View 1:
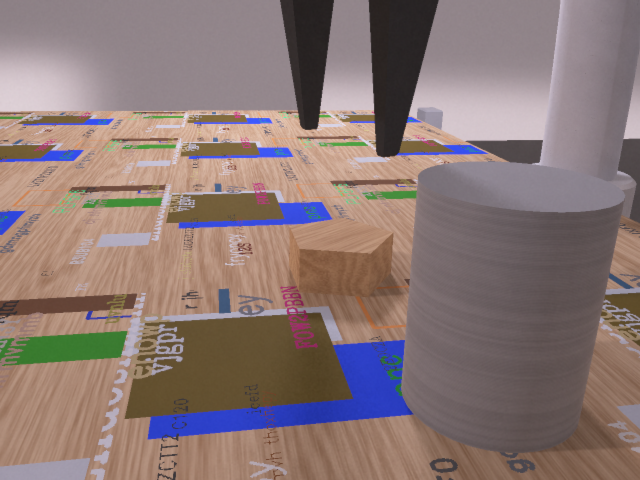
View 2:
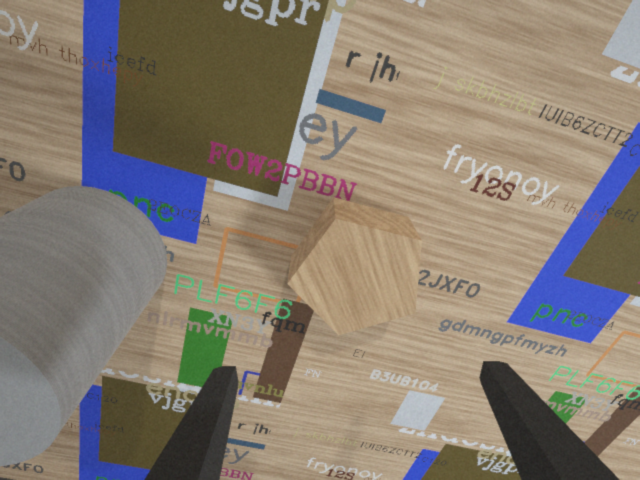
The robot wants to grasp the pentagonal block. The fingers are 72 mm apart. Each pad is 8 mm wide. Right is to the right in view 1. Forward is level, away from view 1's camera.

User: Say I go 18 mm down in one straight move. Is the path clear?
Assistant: Yes
